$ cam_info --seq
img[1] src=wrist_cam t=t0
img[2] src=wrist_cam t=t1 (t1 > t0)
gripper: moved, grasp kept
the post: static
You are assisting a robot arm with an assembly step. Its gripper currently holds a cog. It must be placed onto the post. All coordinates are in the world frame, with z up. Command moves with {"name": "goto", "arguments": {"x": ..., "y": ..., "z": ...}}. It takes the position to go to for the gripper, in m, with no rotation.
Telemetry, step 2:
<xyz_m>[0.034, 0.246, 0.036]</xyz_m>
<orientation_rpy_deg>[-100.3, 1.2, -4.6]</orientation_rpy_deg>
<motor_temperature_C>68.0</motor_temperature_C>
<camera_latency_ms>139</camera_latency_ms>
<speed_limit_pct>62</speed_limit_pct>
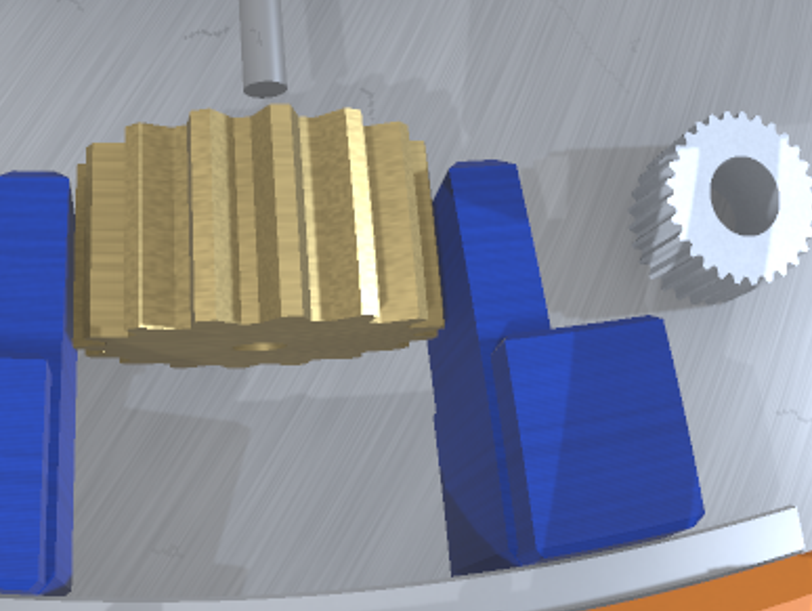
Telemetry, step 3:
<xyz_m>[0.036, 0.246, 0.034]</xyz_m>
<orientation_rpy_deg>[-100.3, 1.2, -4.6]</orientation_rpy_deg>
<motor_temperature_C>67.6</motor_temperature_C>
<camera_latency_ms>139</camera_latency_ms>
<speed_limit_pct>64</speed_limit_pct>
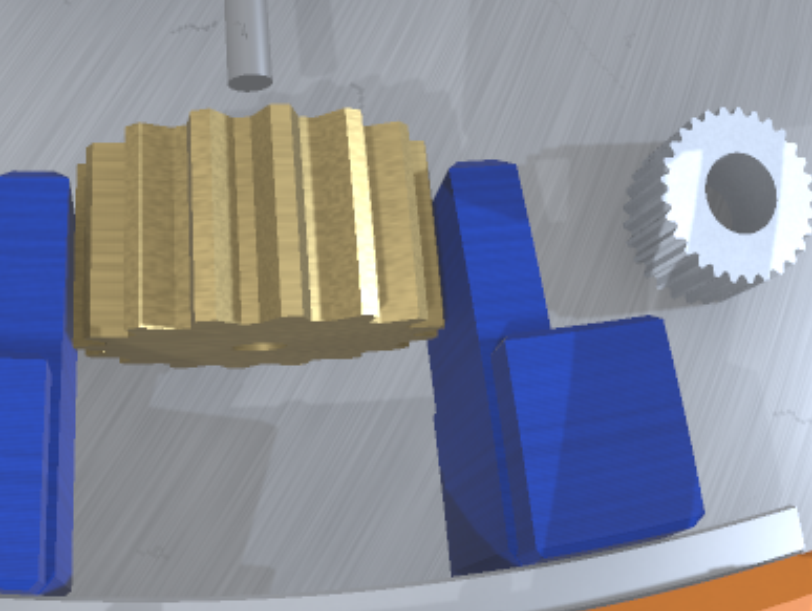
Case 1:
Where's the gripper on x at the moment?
0.036 m
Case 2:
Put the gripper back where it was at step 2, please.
{"name": "goto", "arguments": {"x": 0.034, "y": 0.246, "z": 0.036}}
